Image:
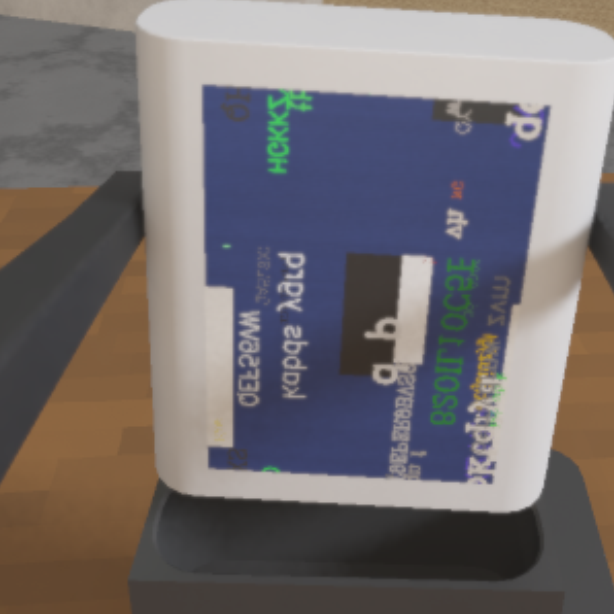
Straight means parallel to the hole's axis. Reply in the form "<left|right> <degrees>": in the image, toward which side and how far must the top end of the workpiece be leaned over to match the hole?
left 2
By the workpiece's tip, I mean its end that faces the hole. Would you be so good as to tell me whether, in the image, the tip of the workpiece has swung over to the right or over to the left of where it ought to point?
It has swung 2° over to the left.
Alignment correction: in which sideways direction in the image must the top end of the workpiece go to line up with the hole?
Left
